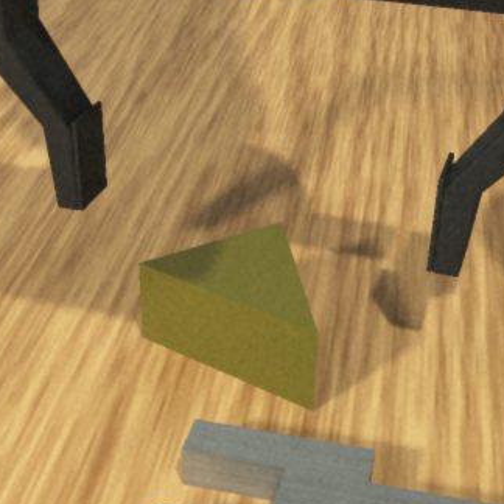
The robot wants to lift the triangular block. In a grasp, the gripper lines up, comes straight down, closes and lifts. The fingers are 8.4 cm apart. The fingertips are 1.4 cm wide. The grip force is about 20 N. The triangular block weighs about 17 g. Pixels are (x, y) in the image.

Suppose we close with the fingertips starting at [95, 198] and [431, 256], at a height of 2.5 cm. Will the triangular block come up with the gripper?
No
